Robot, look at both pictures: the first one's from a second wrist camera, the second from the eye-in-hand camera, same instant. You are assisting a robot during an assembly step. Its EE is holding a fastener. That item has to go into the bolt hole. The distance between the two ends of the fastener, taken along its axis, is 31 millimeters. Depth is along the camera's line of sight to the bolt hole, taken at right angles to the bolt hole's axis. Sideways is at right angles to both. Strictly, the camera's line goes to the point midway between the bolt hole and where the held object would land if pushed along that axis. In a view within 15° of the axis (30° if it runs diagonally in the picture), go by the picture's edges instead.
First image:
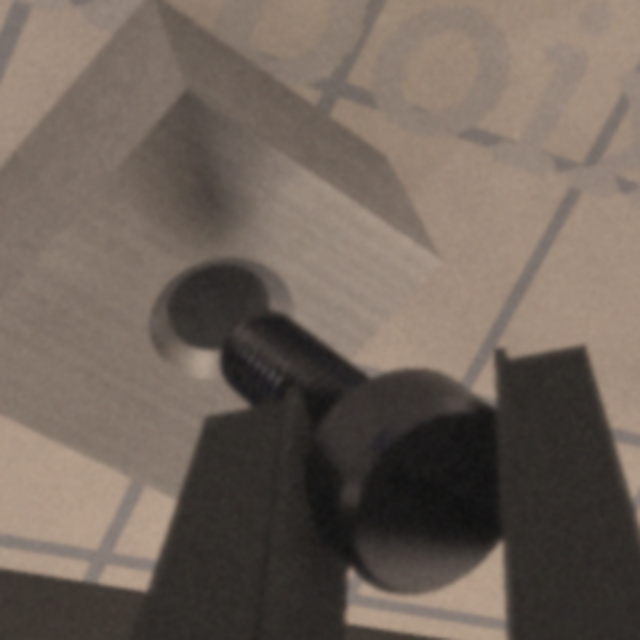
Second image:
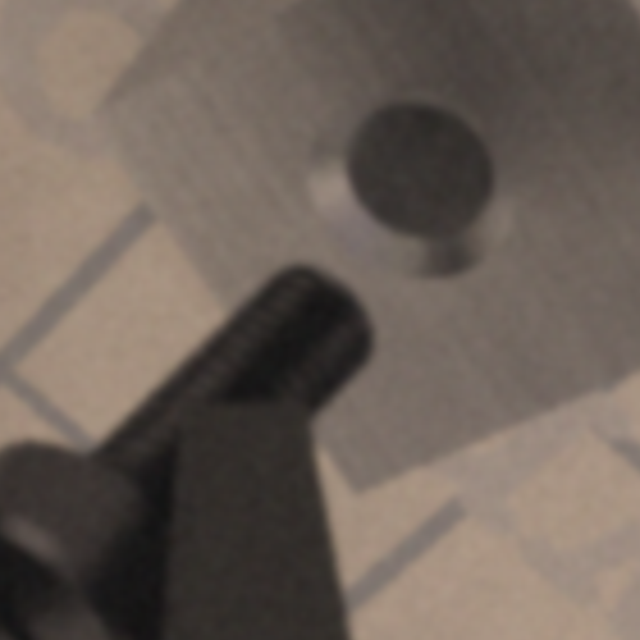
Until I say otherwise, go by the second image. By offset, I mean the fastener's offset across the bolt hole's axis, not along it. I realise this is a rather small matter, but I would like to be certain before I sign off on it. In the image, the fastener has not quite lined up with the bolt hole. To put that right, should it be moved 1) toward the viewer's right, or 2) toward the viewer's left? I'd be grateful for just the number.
1
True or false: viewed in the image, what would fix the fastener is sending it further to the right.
True
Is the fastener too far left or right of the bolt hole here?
left
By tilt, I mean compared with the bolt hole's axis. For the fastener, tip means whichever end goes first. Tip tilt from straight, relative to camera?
14° toward the camera.
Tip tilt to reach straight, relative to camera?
14° away from the camera.
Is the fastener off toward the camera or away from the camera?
away from the camera
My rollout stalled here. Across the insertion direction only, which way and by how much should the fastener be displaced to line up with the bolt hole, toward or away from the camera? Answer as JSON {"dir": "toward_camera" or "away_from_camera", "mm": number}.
{"dir": "toward_camera", "mm": 4}
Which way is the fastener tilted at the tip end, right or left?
Right
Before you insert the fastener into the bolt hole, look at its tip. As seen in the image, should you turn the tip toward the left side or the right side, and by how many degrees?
The left side, 11 degrees
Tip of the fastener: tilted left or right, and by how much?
Right by 11°
